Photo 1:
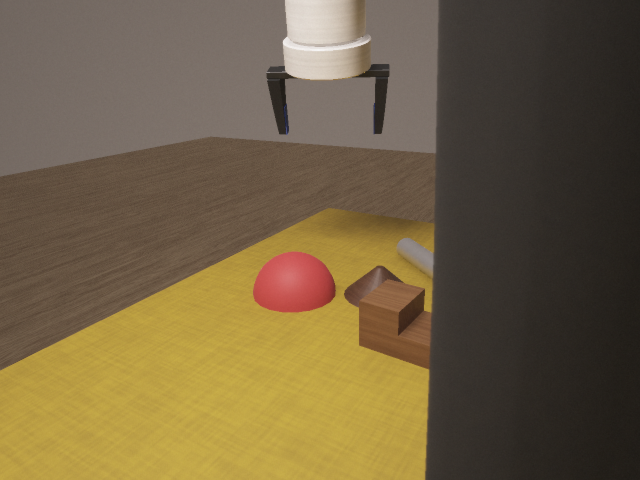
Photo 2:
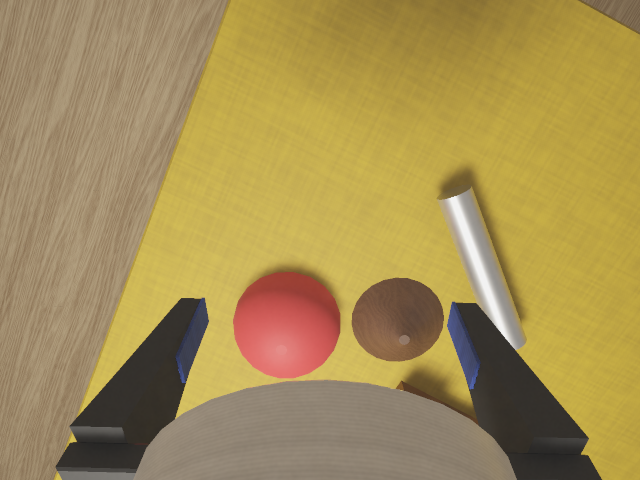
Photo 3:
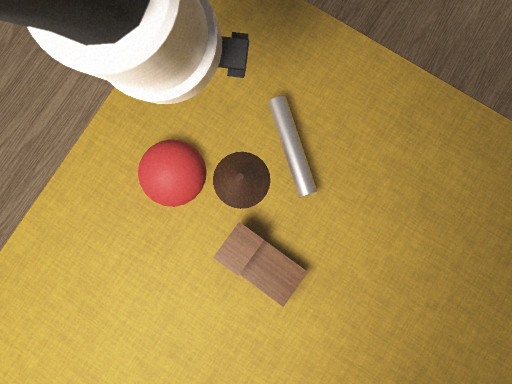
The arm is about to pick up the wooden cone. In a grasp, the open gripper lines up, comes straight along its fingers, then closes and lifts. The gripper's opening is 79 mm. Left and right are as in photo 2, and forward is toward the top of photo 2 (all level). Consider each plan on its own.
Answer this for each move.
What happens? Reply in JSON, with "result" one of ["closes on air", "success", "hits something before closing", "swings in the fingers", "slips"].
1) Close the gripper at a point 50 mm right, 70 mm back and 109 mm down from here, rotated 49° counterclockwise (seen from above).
{"result": "slips"}
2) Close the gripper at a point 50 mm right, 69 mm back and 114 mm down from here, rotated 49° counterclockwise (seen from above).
{"result": "slips"}
